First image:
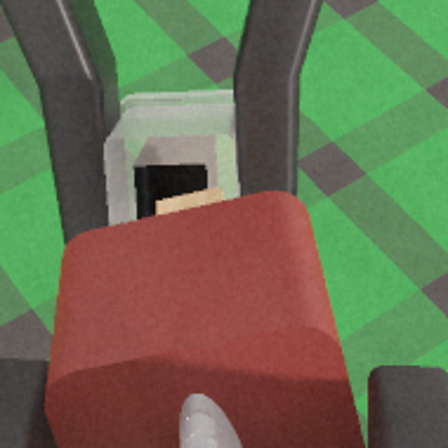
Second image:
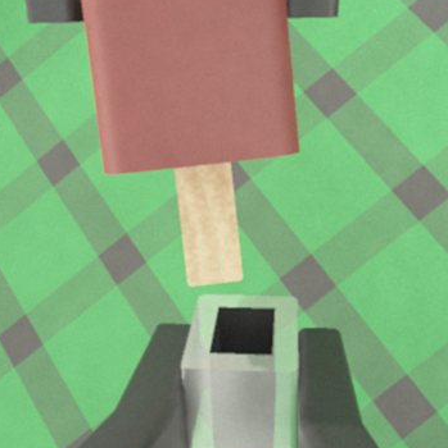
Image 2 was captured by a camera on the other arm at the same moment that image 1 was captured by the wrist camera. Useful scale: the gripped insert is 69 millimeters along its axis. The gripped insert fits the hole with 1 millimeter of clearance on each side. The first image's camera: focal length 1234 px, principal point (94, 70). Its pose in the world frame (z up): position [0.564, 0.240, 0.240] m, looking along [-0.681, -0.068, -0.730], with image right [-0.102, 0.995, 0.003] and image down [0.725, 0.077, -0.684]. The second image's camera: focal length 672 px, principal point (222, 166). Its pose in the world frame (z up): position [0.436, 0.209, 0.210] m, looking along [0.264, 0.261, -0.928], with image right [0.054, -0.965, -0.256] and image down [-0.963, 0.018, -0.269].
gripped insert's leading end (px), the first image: (199, 231)
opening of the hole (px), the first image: (172, 212)
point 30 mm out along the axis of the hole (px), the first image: (153, 274)
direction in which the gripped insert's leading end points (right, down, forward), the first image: [0.04, -0.39, 0.92]
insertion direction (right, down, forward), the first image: [0.16, -0.18, 0.97]
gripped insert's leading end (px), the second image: (214, 273)
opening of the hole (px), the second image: (243, 329)
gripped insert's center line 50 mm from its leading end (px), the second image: (184, 10)
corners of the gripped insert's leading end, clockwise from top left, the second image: (189, 266), (235, 261), (241, 280), (189, 286)
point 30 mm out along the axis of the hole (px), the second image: (240, 191)
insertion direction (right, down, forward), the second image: [0.03, 0.94, 0.35]
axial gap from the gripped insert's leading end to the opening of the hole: 13.2 mm
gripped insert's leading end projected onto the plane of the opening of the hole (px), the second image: (216, 331)
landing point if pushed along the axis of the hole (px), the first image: (205, 206)
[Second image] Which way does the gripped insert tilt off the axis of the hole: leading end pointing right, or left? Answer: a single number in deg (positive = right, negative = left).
4
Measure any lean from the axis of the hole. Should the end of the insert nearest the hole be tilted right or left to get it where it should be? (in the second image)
left
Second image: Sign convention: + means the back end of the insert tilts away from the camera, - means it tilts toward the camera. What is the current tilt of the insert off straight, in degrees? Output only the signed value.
+13
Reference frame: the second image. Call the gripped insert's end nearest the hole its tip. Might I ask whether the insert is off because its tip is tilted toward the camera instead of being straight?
Yes
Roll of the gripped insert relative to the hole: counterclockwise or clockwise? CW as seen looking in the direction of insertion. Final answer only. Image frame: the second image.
counterclockwise
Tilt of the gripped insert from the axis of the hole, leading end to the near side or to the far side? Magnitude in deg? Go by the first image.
near side, 10°
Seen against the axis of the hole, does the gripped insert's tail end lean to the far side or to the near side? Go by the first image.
far side
